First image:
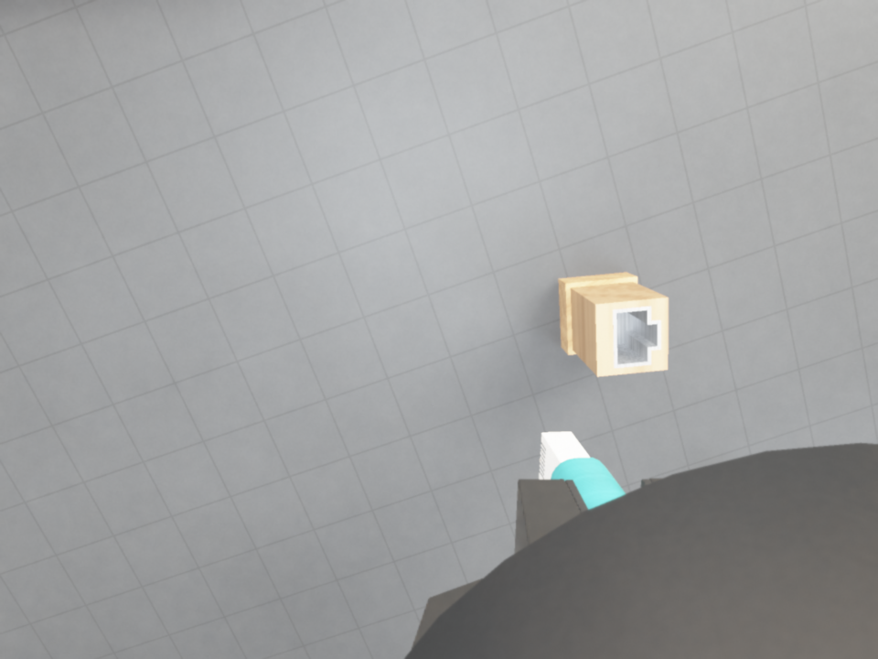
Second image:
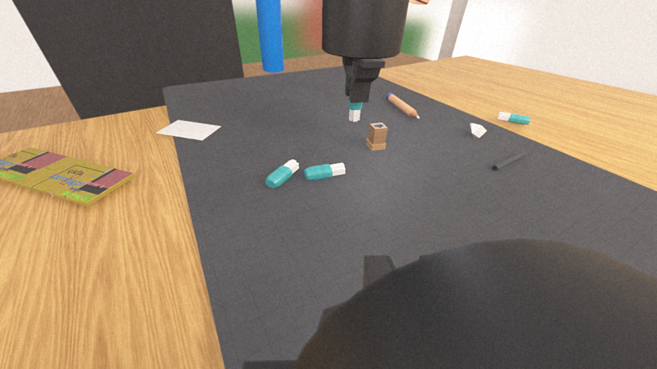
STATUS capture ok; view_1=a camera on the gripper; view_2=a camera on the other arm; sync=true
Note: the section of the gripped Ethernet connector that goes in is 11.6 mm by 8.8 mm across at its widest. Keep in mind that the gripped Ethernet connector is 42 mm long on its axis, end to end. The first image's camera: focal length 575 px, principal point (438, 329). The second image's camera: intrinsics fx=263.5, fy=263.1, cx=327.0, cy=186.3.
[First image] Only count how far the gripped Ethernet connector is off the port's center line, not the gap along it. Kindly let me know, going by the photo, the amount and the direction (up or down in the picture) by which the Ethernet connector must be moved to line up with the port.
Up, 27 mm

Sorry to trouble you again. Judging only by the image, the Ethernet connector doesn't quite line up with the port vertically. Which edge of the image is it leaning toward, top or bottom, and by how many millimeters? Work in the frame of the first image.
Bottom, 27 mm

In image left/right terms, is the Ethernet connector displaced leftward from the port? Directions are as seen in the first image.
Yes

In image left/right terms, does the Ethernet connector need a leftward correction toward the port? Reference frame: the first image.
No

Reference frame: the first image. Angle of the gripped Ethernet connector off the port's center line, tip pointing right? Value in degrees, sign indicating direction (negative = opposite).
-3.9

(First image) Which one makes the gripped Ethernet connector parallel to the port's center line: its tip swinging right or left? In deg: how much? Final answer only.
right, 3.9 degrees
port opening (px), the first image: (632, 337)
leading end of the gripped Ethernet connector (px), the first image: (554, 455)
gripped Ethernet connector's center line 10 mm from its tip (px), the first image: (568, 478)
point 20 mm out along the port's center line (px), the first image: (671, 365)
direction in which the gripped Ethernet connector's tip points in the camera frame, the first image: [-0.10, -0.26, 0.96]
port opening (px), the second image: (378, 125)
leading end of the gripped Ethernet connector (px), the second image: (354, 119)
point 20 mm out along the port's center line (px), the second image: (381, 109)
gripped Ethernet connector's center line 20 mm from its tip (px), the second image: (355, 104)
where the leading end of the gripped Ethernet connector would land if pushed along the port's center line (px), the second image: (354, 121)
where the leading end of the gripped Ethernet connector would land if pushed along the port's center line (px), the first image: (552, 450)
